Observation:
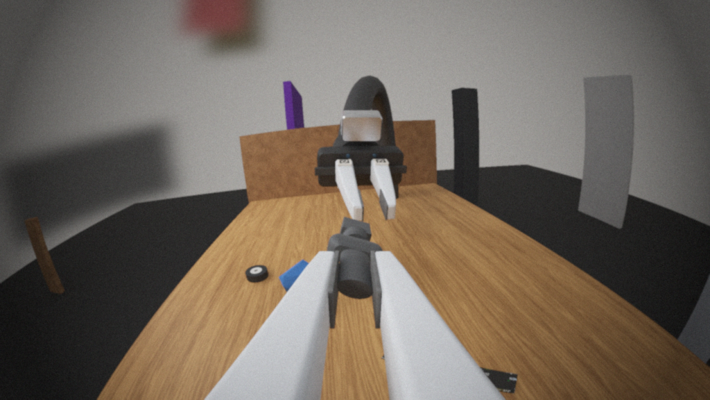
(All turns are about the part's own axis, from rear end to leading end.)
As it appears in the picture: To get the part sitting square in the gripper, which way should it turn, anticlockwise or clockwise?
anticlockwise

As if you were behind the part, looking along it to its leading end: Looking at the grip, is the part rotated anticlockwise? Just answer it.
no

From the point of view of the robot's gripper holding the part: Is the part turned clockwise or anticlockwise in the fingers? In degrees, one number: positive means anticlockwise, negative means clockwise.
-16.0

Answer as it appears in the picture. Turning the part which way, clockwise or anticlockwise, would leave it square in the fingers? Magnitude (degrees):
anticlockwise, 16.0°
